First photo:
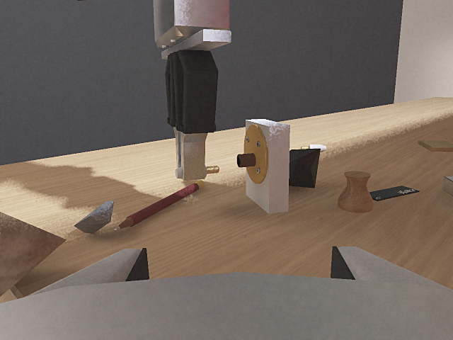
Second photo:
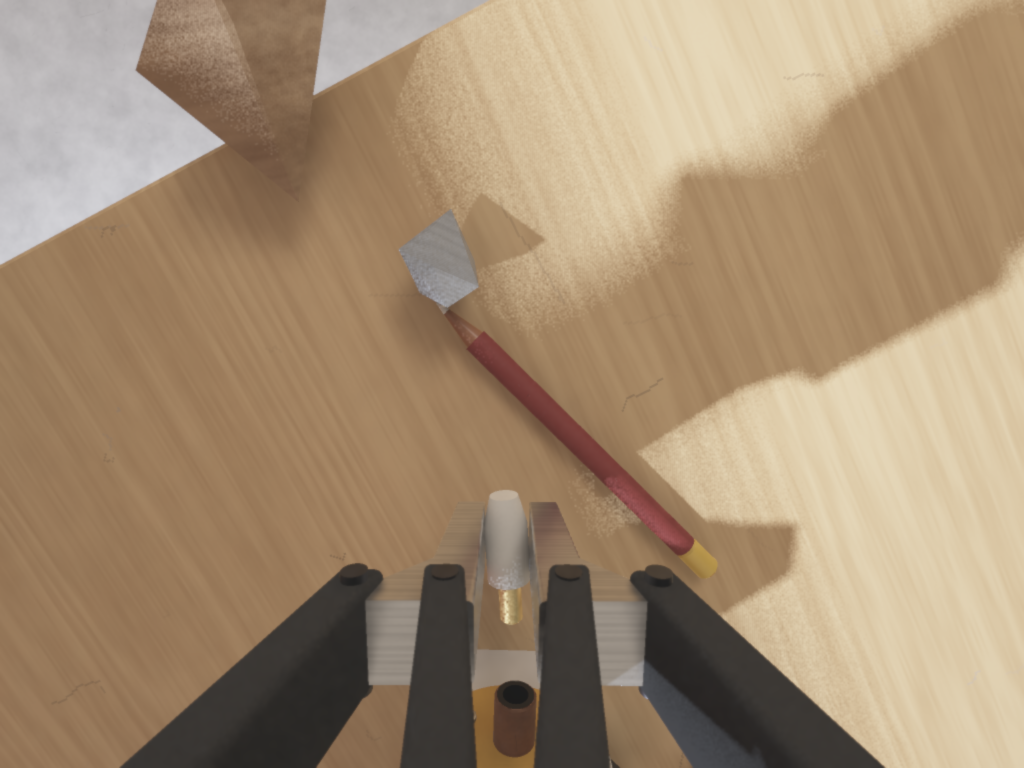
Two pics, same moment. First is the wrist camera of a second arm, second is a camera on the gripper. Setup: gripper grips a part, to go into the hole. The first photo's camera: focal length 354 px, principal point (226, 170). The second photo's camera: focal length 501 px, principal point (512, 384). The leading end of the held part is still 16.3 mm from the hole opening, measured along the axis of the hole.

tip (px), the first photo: (218, 169)
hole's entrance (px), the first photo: (238, 161)
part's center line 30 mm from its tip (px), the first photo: (179, 173)
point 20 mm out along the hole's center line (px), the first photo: (213, 163)
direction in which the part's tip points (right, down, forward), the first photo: [0.92, -0.10, 0.37]
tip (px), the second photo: (511, 619)
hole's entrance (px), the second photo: (515, 694)
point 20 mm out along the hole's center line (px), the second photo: (518, 617)
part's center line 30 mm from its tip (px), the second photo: (504, 502)
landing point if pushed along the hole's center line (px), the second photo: (509, 680)
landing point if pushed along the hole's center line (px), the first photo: (239, 167)
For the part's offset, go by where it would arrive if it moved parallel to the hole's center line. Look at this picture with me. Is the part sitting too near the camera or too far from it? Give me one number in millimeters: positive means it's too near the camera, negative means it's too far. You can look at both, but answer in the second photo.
-4.4 mm
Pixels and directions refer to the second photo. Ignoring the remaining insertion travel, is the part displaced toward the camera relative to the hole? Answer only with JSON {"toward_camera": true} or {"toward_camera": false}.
{"toward_camera": false}
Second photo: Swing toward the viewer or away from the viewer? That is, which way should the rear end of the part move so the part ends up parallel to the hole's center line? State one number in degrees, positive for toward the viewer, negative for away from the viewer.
-1
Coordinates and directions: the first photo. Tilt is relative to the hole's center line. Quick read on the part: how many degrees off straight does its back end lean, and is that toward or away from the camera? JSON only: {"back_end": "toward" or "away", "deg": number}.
{"back_end": "toward", "deg": 5}
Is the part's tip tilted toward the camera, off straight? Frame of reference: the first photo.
No.
